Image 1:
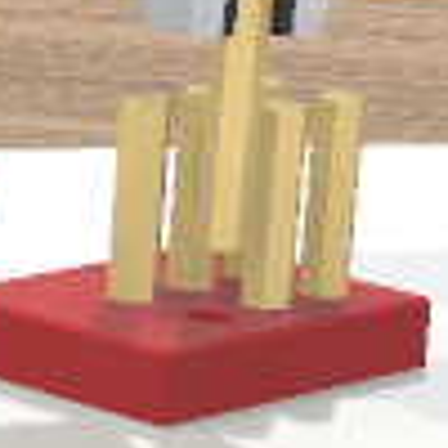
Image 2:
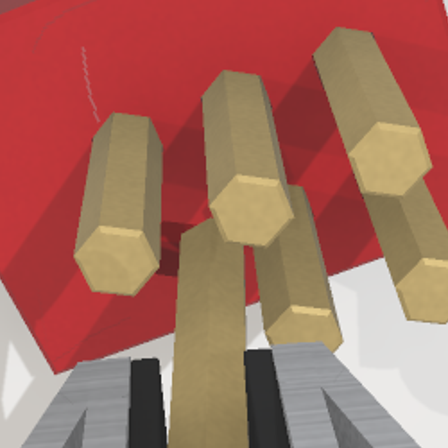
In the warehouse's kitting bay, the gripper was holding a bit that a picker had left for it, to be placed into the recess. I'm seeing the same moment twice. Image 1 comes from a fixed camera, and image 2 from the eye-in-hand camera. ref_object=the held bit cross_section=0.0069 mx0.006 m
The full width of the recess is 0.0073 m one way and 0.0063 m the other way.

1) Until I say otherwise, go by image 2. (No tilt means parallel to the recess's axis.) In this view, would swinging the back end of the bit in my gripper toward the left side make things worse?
Yes

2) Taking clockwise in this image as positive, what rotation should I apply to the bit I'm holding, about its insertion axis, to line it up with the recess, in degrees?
-18°

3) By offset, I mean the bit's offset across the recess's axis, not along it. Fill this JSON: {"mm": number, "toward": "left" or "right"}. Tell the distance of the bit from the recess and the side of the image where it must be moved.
{"mm": 3.7, "toward": "left"}

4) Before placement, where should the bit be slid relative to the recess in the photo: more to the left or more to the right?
It should be slid more to the left.

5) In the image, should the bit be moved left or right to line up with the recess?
Left

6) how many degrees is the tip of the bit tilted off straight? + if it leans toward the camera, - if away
+5°

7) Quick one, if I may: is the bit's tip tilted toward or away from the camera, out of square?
Toward

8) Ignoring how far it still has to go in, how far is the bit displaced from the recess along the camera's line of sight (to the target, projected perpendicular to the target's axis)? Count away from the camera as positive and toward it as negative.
-4.3 mm
